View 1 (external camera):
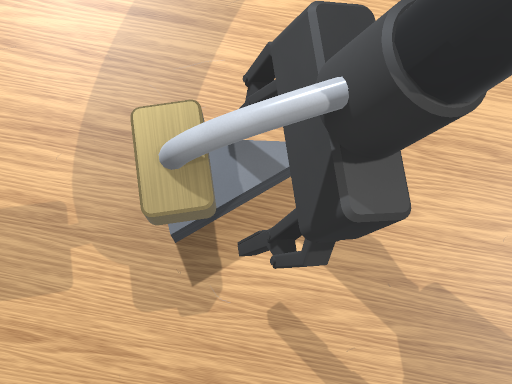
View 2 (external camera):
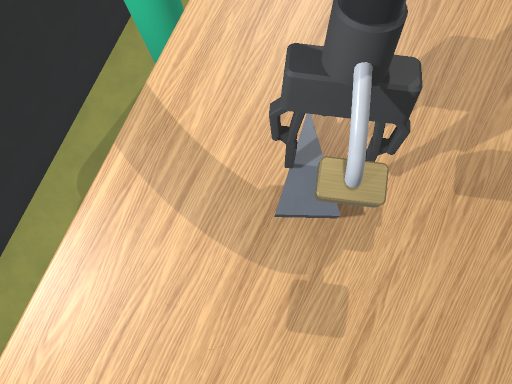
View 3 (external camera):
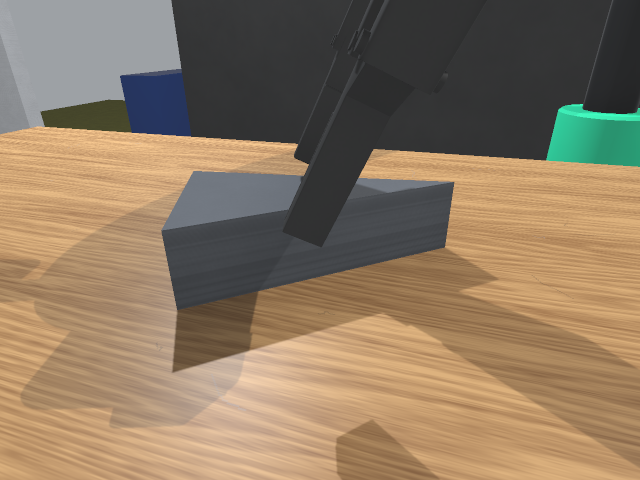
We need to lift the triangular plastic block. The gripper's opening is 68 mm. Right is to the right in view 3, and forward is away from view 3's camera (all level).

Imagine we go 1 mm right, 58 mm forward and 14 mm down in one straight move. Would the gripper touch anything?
Yes.
